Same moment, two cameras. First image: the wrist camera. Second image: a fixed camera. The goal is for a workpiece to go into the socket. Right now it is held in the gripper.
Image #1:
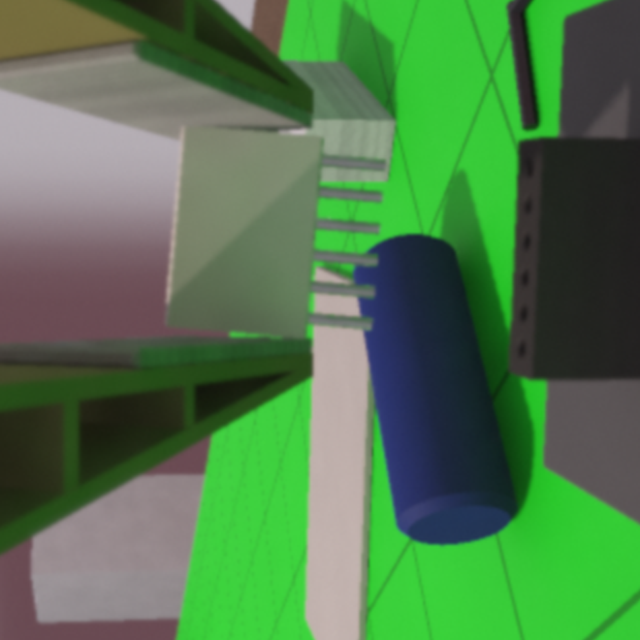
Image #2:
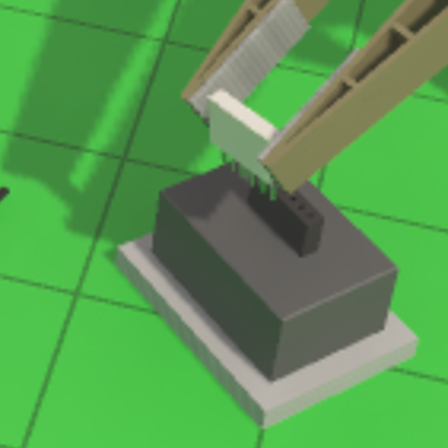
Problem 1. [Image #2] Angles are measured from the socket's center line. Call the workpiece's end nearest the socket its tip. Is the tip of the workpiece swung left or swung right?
It's swung right.

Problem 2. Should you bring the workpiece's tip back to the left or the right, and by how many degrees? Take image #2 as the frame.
The left, 8.9°

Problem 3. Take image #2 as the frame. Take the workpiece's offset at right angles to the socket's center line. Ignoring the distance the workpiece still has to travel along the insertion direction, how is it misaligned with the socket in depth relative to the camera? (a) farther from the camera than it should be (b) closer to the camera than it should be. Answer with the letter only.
b

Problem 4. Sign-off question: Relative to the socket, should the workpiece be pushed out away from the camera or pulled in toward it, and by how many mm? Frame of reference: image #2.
Out away from the camera, 9.4 mm

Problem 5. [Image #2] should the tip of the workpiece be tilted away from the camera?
no

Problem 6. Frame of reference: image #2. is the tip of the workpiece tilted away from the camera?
yes

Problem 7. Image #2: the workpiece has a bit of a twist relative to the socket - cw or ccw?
ccw

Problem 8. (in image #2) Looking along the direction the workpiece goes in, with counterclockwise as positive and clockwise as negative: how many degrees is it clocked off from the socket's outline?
6.1°
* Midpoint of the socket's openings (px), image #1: (524, 258)
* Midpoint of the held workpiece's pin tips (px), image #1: (378, 244)
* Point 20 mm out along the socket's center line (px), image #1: (323, 257)
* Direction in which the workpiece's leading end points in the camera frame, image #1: [1.00, 0.09, -0.04]
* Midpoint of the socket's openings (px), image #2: (288, 193)
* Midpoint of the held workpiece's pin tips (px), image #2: (248, 180)
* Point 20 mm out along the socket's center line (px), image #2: (299, 136)
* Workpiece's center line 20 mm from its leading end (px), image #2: (245, 121)
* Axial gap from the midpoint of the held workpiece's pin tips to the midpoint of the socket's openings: 10.8 mm
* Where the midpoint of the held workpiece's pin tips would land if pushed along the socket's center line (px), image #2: (242, 210)
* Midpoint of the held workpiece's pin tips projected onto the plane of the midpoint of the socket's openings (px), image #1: (473, 245)

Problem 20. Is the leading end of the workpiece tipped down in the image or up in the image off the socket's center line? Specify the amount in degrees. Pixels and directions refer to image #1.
Down, 4.5°

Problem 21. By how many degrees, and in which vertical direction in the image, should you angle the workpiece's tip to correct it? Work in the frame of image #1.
4.5° up
